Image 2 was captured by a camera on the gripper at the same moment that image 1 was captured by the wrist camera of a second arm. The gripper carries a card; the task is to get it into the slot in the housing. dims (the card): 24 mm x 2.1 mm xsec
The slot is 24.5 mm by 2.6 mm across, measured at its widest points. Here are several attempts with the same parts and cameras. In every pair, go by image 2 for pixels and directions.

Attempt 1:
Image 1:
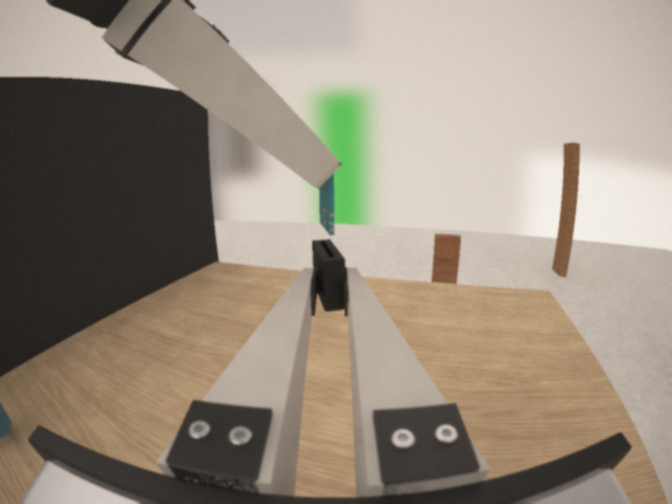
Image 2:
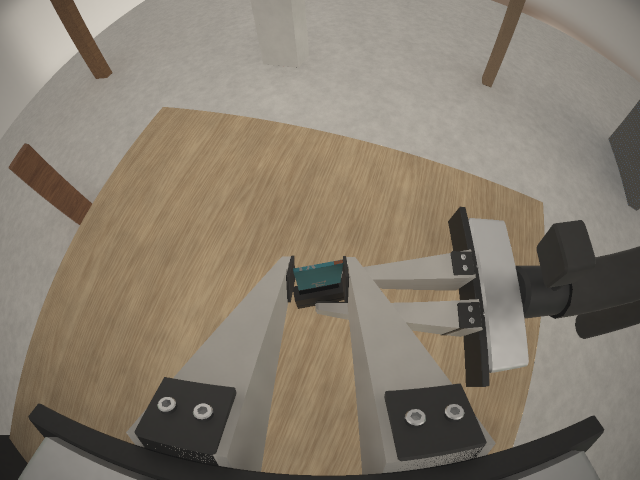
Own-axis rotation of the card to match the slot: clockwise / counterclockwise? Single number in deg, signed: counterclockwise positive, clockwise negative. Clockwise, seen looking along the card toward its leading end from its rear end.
0
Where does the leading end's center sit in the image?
[319, 284]
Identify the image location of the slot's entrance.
[319, 289]
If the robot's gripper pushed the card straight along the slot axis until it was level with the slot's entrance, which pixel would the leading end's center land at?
[319, 289]
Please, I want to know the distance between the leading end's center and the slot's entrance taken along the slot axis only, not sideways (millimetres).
9 mm

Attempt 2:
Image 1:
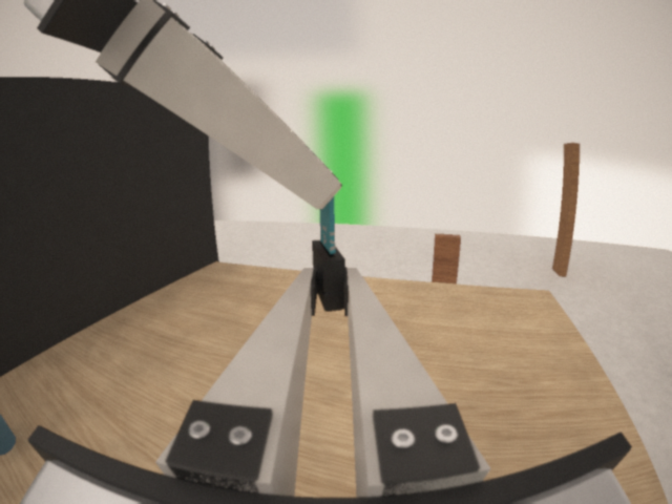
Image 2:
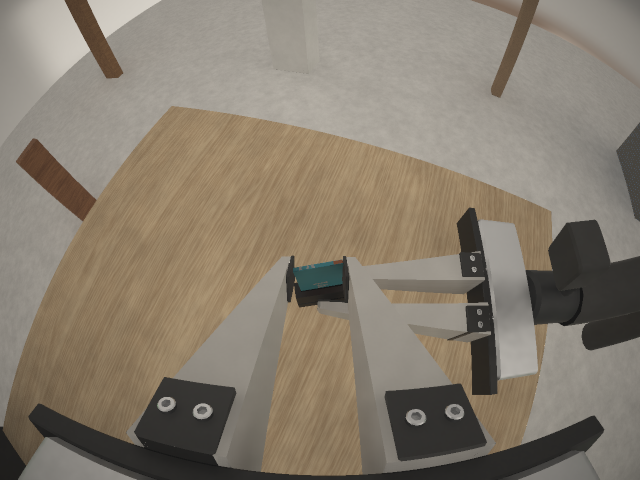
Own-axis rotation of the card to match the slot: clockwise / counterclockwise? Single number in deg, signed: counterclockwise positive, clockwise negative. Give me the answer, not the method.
0
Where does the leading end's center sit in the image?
[321, 285]
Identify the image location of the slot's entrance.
[321, 286]
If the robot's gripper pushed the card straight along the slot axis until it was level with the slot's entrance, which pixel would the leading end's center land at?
[321, 286]
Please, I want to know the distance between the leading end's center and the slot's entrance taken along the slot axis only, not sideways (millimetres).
1 mm
